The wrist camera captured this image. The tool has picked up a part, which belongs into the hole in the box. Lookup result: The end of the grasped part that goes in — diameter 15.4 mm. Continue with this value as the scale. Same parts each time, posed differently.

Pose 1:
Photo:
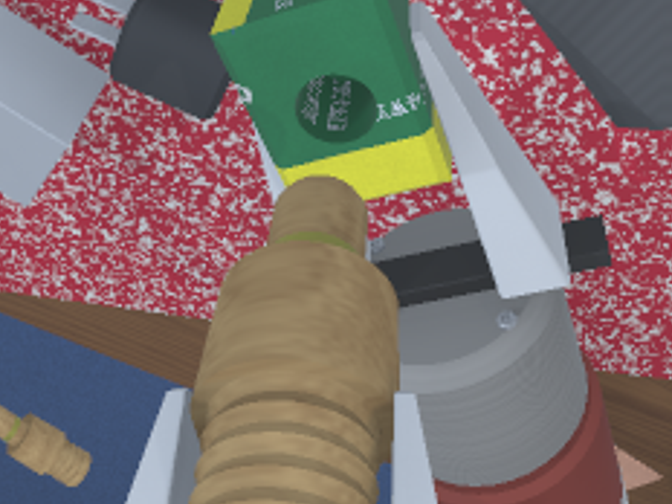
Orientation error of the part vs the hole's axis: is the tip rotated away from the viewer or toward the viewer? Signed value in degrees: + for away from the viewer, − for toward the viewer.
0
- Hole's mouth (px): [336, 109]
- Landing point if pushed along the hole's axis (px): [336, 109]
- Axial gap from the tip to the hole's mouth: 28.9 mm

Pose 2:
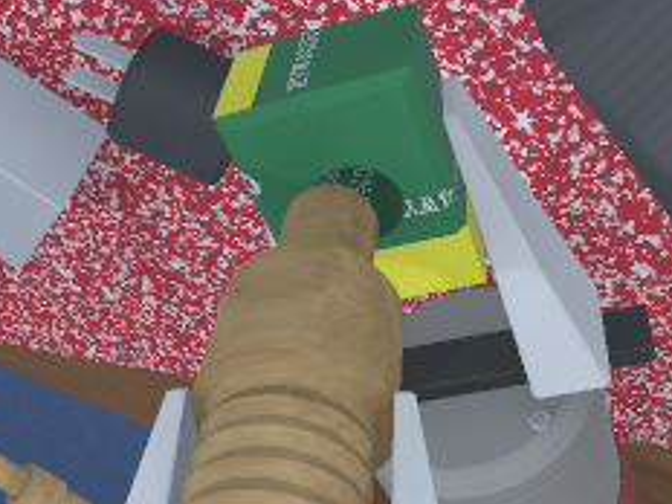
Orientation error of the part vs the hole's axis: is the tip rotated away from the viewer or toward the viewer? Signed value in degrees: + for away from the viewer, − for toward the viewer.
1
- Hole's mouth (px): [356, 205]
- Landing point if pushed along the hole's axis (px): [333, 214]
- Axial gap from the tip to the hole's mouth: 0.4 mm
